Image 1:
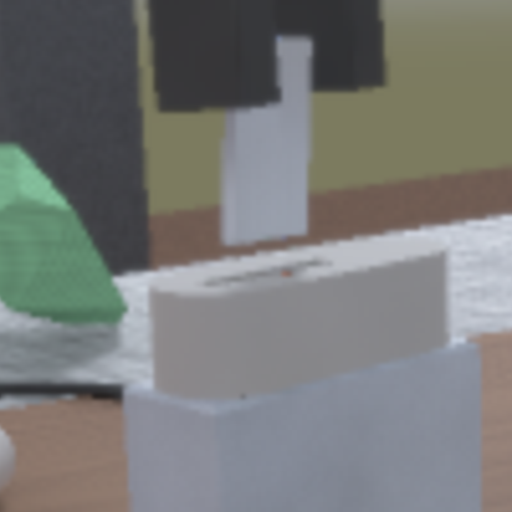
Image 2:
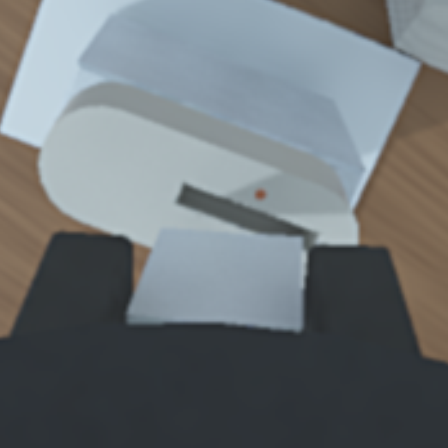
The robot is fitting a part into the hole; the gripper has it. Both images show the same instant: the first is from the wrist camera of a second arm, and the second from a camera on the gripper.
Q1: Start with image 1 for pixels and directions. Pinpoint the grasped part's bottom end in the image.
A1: (266, 239)
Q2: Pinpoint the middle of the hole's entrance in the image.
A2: (266, 272)
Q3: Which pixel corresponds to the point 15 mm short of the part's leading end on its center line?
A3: (267, 145)
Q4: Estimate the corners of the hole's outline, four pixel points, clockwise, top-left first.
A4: (194, 283), (316, 259), (333, 261), (211, 286)
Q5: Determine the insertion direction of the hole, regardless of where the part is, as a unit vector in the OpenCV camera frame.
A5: [0.02, 0.96, 0.26]
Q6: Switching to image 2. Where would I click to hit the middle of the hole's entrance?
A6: (249, 219)
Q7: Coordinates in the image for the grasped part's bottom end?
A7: (231, 237)
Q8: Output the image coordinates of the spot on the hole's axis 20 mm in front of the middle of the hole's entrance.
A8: (252, 271)
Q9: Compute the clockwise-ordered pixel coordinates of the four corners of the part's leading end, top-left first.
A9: (161, 226), (302, 236), (301, 248), (161, 237)
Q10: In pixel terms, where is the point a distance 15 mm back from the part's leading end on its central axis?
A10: (223, 275)
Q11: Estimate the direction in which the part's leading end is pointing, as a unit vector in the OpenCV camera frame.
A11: [0.12, -0.26, 0.96]
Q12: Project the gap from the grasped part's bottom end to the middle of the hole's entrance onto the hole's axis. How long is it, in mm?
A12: 4.8 mm
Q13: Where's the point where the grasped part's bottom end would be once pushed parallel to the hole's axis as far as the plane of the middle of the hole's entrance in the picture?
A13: (230, 226)
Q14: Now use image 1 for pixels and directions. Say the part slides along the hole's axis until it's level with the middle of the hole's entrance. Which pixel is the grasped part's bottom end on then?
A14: (267, 268)
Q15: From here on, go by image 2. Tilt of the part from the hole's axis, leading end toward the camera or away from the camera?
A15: away
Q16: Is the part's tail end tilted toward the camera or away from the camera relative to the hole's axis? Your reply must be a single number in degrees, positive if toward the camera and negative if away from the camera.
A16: 1.9
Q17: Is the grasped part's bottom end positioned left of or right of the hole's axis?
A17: left
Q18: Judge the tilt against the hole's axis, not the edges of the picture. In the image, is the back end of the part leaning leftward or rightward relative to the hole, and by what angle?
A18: Leftward, 4.8°
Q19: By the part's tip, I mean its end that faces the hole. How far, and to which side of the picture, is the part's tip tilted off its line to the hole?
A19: 4.8° to the right
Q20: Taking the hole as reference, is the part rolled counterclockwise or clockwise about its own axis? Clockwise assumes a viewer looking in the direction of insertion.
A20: counterclockwise
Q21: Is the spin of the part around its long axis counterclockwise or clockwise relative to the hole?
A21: counterclockwise
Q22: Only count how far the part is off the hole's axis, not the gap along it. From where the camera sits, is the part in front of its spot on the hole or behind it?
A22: behind
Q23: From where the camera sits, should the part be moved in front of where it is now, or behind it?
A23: in front
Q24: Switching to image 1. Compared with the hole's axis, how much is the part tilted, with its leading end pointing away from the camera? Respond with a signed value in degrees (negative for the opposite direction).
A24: -3.6
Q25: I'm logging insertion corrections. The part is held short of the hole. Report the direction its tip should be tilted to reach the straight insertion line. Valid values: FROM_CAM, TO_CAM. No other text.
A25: FROM_CAM
